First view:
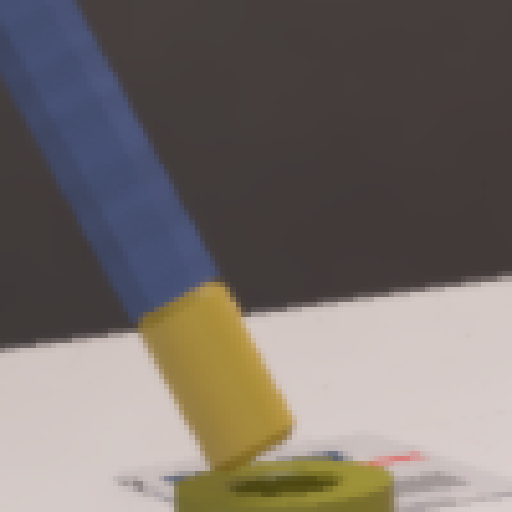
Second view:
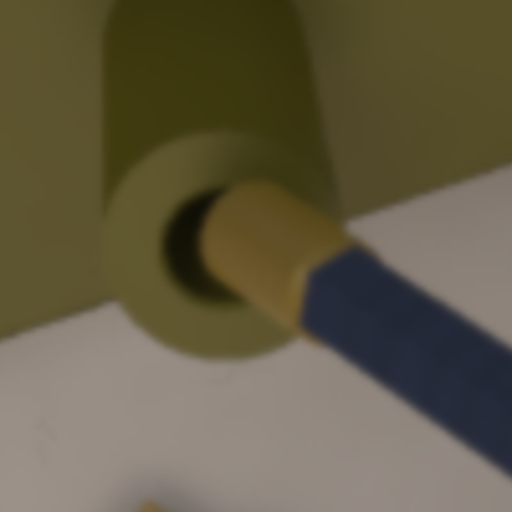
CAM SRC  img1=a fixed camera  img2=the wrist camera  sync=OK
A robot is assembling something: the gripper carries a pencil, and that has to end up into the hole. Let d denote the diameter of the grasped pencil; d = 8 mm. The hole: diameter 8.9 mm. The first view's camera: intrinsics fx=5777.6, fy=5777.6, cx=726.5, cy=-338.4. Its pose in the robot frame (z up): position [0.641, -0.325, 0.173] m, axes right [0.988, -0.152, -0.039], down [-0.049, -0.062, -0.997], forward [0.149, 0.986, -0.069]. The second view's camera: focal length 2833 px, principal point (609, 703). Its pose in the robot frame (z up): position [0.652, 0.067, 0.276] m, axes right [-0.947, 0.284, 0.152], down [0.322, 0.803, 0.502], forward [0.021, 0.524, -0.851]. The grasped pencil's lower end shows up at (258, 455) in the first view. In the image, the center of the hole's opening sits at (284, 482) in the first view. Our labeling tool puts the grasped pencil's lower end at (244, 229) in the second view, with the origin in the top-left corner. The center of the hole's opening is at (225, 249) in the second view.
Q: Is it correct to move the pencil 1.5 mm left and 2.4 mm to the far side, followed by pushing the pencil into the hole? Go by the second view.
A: Not yet. Tilt the pencil's rear end 26° left and 4° to the near side, pivoting on its leading end. Then make that move, and guide it straight in.
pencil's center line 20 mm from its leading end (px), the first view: (143, 238)
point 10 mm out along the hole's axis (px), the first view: (278, 361)
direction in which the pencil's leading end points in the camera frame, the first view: [0.47, 0.88, -0.04]
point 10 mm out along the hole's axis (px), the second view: (230, 300)
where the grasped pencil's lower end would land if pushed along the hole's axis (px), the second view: (242, 216)
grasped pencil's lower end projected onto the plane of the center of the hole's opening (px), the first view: (260, 489)
